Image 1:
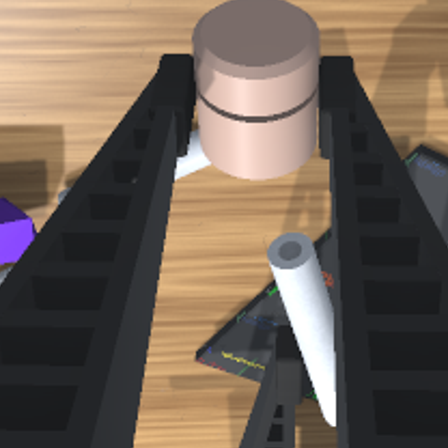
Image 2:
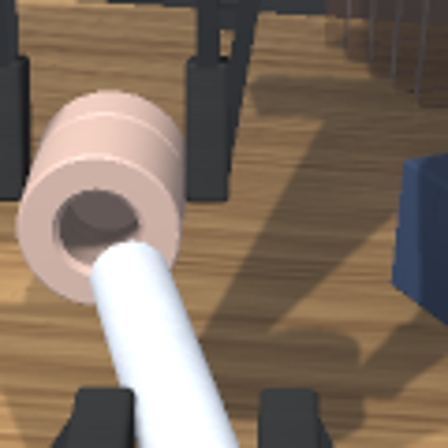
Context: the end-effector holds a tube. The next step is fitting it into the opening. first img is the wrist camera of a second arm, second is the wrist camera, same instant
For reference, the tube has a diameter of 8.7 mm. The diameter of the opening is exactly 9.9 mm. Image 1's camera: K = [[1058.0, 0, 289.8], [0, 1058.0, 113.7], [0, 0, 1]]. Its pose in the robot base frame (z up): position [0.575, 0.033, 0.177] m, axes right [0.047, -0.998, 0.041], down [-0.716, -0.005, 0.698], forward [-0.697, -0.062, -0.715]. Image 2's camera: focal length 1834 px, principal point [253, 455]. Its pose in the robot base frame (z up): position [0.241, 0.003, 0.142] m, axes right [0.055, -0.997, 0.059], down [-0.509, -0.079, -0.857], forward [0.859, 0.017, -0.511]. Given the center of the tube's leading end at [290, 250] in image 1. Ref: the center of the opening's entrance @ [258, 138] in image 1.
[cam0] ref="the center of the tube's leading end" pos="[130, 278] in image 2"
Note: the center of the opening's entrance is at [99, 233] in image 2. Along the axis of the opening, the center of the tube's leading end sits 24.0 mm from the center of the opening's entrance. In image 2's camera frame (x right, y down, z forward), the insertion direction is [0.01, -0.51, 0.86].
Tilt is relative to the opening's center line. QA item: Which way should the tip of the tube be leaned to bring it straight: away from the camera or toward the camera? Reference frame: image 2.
The tip should be leaned 3.0° toward the camera.
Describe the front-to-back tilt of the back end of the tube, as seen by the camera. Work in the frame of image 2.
Leaning toward the camera
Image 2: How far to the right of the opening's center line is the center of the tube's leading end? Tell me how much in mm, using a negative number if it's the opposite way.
4.4
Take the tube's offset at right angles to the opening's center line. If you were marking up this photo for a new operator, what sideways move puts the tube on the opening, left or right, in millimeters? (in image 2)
Left, 4.4 mm
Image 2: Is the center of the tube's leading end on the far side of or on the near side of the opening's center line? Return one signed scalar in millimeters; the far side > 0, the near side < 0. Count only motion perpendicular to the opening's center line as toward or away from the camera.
-6.3
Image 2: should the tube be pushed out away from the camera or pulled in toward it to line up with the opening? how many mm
pushed out away from the camera, 6.3 mm
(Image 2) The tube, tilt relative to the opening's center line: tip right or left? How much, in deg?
11.8° left
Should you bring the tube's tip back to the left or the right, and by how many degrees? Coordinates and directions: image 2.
The right, 11.8°
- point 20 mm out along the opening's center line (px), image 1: [260, 214]
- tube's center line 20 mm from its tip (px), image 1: [311, 314]
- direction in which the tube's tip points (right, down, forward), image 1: [-0.21, -0.71, -0.67]
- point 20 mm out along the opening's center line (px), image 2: [84, 305]
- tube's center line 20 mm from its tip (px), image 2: [158, 360]
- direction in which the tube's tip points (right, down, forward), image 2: [-0.20, -0.49, 0.85]
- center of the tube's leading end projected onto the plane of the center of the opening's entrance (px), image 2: [143, 193]
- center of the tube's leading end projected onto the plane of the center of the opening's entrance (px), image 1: [290, 160]
